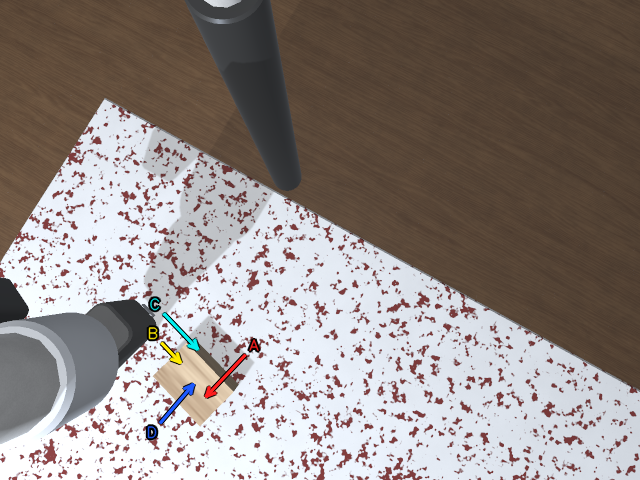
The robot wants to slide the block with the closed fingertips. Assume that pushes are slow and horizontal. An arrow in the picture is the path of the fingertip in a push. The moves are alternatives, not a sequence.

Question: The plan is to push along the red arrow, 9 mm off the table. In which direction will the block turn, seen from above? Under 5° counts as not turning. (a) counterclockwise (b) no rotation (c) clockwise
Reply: c

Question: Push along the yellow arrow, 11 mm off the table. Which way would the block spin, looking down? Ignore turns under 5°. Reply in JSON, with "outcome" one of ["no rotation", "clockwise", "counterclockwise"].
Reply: {"outcome": "no rotation"}

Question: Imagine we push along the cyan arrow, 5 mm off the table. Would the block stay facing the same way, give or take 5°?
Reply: No
